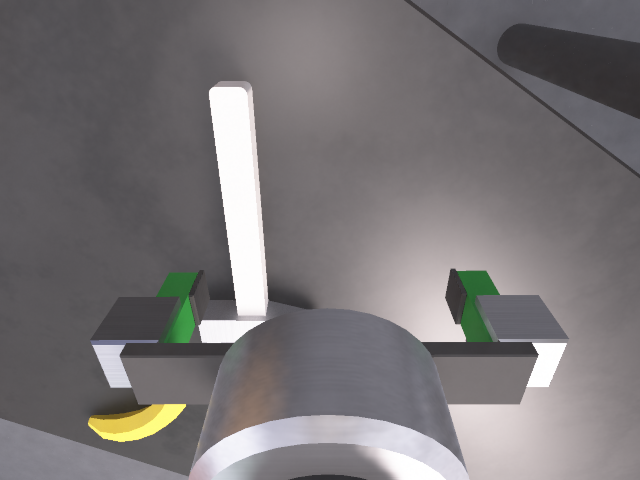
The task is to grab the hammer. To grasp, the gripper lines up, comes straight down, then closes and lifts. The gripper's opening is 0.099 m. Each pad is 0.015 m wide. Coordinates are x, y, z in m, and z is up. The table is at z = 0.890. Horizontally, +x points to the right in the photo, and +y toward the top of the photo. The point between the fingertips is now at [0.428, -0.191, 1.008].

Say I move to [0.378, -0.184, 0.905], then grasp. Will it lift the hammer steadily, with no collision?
No.

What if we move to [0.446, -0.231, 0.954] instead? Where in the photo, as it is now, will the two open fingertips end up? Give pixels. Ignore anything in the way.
[271, 280] and [443, 279]

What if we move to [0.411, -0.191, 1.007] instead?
[167, 282] and [405, 281]

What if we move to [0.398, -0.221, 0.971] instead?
[176, 284] and [363, 283]

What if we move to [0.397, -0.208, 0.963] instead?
[175, 256] and [361, 254]
